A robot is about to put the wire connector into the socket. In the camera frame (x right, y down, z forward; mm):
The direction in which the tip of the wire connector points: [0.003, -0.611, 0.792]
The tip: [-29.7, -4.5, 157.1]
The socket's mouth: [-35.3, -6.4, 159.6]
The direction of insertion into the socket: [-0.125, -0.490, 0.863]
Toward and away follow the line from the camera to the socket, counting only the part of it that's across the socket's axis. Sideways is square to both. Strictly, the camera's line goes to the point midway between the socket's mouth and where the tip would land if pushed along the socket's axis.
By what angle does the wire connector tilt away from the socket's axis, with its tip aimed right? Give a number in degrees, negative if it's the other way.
+6
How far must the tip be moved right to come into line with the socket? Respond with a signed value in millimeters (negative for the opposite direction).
-5
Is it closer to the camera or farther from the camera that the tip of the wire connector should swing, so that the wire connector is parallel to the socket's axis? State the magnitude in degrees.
farther, 9°
